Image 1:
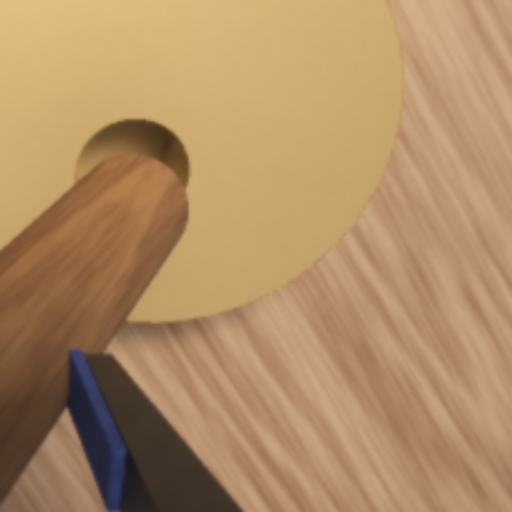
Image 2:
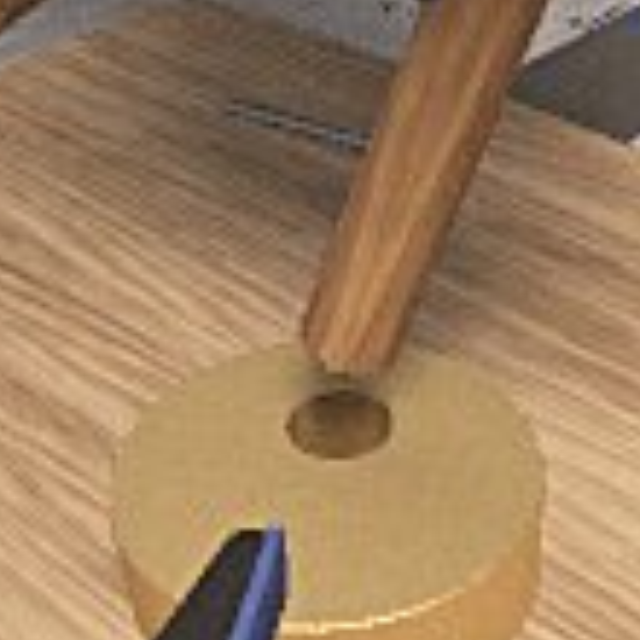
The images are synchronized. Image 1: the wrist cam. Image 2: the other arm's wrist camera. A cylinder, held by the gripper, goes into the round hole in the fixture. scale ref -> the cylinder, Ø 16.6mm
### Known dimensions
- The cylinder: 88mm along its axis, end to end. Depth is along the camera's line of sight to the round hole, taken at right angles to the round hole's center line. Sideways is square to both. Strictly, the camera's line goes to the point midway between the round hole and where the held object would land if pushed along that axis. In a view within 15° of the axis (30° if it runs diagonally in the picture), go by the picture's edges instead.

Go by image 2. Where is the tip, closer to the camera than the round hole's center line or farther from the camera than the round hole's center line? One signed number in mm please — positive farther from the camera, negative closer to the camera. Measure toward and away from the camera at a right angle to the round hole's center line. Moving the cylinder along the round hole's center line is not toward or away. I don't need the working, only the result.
1
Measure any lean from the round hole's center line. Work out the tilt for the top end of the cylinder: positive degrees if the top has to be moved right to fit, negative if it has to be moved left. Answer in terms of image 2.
-22°
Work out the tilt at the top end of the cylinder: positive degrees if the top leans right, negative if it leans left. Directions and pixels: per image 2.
+22°
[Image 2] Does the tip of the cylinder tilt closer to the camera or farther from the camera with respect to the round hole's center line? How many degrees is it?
closer, 2°
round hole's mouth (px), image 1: (131, 174)
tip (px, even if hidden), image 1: (133, 206)
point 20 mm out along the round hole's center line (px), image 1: (153, 212)
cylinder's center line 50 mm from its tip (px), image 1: (29, 324)
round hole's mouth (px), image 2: (340, 424)
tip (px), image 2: (345, 349)
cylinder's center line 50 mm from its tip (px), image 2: (454, 77)
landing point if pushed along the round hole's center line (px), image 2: (350, 419)
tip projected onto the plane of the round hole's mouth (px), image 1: (119, 178)
